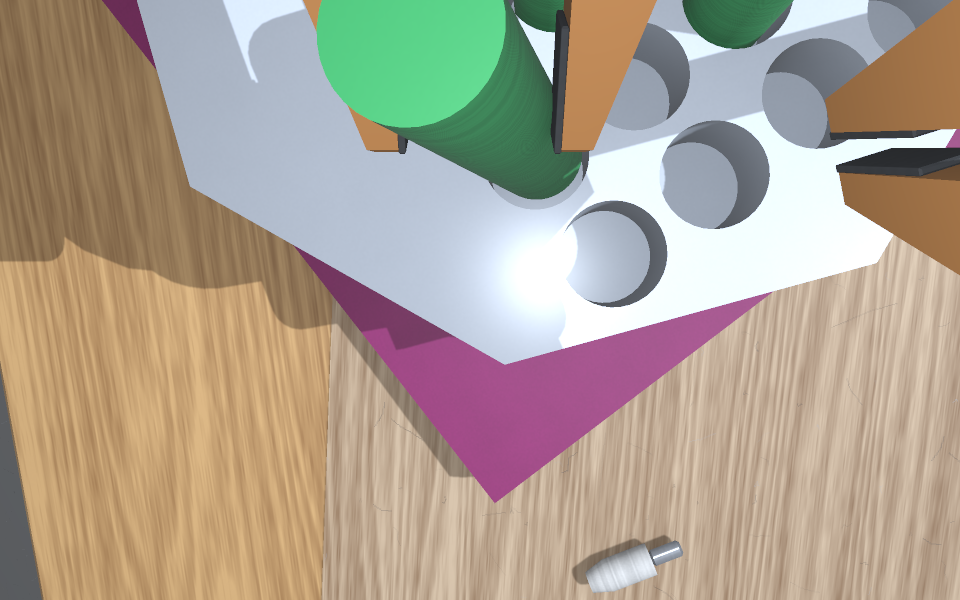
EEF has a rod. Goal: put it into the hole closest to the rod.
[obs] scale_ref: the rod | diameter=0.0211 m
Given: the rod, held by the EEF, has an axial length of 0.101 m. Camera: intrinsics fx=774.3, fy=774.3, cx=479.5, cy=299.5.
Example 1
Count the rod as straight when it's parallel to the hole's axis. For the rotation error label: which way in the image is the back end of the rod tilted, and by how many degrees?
Left, 7°
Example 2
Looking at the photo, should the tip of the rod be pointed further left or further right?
It should be pointed further left.
